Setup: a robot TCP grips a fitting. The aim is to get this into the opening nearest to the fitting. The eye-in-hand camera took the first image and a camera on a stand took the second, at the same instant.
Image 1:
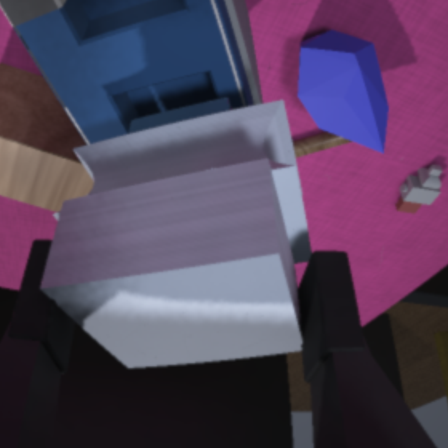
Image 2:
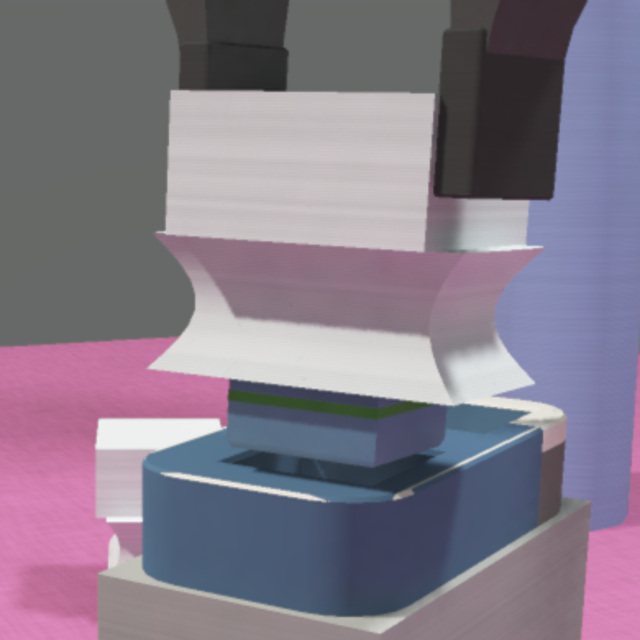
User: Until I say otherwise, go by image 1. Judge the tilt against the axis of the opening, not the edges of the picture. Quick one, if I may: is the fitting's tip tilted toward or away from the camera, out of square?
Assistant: Away
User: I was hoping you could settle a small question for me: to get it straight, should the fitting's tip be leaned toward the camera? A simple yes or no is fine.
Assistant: Yes
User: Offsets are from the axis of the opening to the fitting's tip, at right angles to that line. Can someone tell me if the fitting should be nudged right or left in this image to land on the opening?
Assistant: It should be nudged left.
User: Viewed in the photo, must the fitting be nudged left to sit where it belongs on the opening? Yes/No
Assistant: Yes
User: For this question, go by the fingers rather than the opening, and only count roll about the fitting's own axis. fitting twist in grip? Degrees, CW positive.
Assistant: -19°
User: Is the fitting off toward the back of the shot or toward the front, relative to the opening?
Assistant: Toward the back
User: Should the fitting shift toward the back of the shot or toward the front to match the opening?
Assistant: Toward the front
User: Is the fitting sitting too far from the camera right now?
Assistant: Yes
